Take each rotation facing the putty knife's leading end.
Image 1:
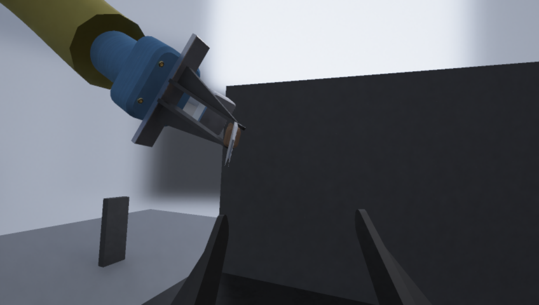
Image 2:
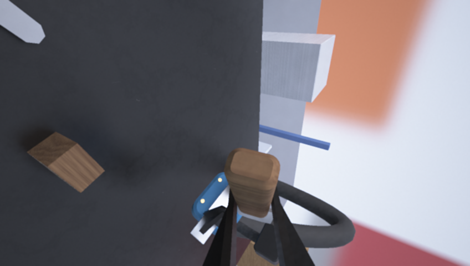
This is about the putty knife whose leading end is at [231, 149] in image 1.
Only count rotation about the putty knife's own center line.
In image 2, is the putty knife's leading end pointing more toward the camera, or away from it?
away
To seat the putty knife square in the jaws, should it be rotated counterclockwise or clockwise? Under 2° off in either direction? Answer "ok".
clockwise
